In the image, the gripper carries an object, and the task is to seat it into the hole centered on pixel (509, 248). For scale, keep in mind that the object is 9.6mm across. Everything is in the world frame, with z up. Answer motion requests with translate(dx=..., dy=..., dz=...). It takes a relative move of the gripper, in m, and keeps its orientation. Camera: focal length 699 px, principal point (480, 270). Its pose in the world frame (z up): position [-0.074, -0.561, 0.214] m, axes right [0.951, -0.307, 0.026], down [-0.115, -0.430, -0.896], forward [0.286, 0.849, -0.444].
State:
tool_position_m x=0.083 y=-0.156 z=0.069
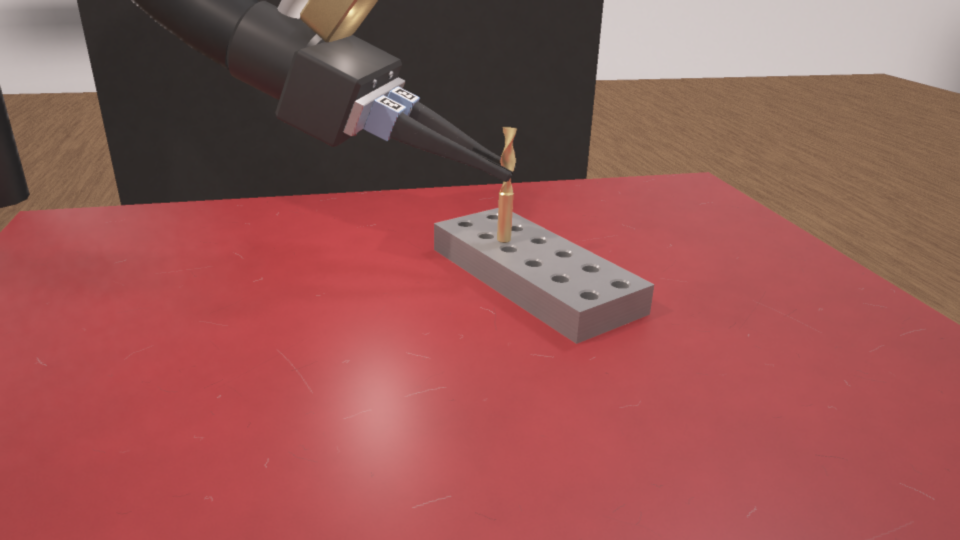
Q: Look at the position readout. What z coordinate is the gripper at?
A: 0.069 m
